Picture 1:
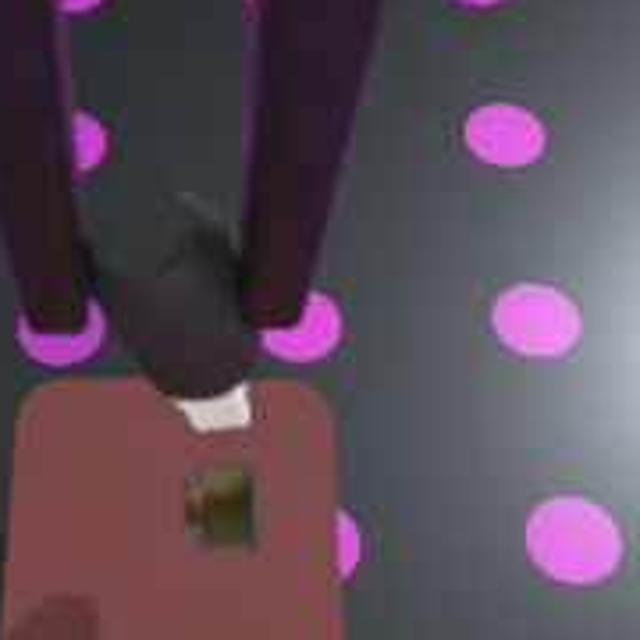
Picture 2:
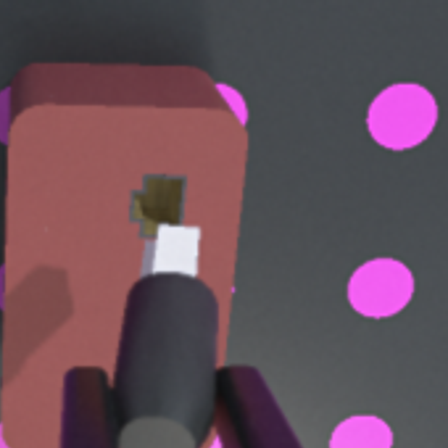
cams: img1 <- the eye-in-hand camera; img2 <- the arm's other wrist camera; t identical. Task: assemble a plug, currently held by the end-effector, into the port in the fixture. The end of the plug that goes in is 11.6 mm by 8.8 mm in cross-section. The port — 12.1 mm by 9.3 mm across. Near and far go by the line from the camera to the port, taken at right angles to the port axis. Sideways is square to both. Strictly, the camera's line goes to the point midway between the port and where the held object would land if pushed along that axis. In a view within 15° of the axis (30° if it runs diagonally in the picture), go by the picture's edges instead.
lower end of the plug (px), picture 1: (221, 384)
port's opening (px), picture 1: (227, 505)
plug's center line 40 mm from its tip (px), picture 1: (155, 256)
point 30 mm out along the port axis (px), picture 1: (234, 402)
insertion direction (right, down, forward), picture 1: [0.02, 0.51, 0.86]
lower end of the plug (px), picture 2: (177, 254)
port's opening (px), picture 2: (162, 207)
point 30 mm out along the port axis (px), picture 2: (185, 270)
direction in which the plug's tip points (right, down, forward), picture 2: [0.20, -0.49, 0.85]
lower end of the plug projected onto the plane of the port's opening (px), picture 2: (155, 193)
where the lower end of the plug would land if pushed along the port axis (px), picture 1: (216, 486)
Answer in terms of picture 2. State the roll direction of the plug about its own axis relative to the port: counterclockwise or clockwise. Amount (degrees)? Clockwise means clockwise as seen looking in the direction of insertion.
counterclockwise, 2 degrees
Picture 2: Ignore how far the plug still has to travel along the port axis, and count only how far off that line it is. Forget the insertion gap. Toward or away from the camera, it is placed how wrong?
Too much toward the camera
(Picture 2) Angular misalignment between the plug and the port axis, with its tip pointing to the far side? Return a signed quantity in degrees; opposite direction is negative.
-6
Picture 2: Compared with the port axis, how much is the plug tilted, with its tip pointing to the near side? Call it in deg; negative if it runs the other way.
6
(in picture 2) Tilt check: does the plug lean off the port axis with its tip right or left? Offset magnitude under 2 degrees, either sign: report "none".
right
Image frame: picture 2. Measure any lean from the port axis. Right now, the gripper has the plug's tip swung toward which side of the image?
Right
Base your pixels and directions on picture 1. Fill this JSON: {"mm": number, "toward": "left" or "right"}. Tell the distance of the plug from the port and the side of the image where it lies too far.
{"mm": 1.7, "toward": "left"}
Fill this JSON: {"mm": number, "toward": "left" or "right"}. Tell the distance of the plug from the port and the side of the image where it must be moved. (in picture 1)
{"mm": 1.7, "toward": "right"}
